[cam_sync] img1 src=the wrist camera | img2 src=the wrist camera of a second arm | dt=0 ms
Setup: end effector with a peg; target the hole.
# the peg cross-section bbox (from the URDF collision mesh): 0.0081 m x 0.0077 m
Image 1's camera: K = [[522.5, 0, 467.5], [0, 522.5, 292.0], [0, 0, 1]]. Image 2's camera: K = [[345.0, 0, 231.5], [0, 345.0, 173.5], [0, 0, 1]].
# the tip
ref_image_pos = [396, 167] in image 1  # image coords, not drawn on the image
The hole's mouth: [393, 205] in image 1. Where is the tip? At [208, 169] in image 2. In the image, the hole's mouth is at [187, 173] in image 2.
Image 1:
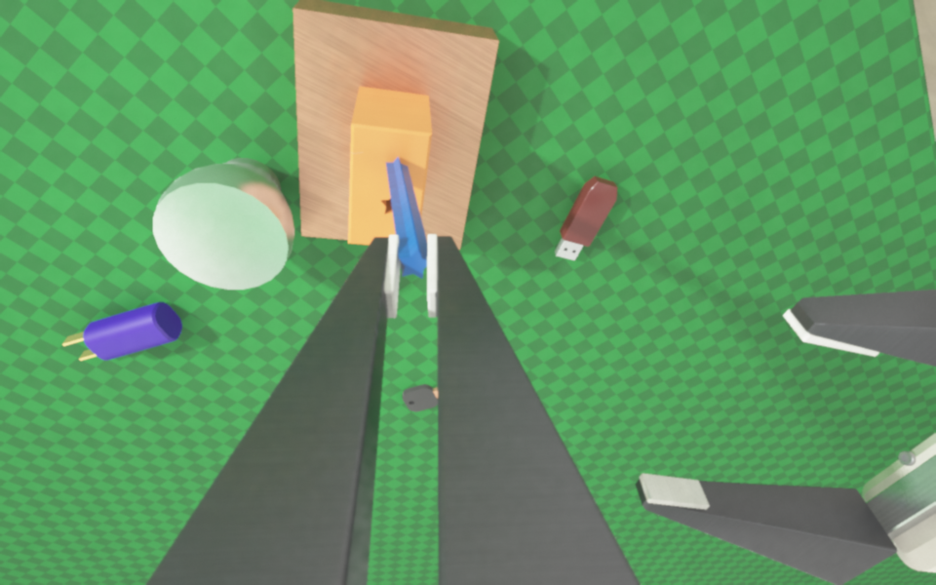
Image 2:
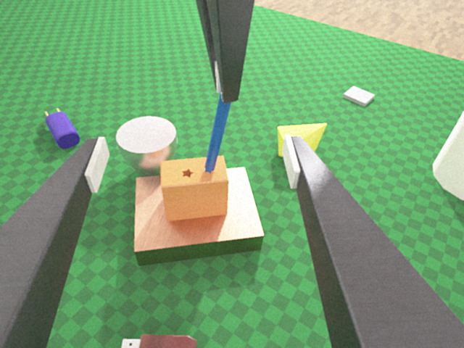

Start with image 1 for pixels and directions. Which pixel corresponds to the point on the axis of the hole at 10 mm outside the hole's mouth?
[392, 218]
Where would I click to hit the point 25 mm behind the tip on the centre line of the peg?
[400, 190]
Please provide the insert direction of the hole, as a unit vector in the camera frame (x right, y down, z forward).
[-0.09, -0.63, 0.77]
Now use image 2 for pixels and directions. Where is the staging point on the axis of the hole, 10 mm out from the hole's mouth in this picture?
[186, 163]
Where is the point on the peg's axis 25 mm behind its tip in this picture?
[214, 146]
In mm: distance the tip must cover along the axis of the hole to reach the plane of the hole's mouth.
1.3 mm
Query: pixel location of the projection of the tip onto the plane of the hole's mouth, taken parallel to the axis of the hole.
[208, 171]
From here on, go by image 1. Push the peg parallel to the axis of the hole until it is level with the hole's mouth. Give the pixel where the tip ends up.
[396, 166]
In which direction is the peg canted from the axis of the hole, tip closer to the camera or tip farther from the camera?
farther
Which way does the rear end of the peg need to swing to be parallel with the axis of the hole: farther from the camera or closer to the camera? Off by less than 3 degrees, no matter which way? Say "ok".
farther
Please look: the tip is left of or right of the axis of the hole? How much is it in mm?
0.5 mm right
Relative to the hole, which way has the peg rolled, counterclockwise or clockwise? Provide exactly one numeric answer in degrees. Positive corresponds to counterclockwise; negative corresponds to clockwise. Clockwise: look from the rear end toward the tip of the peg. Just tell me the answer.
-5
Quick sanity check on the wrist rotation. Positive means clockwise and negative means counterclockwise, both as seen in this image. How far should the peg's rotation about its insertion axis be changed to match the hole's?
-5°
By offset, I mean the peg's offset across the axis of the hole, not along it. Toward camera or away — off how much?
16.4 mm toward the camera.
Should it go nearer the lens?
No
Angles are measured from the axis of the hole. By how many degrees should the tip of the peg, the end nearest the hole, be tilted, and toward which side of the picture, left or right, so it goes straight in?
4° to the right
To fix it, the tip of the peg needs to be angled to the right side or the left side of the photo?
It needs to be angled to the right side.
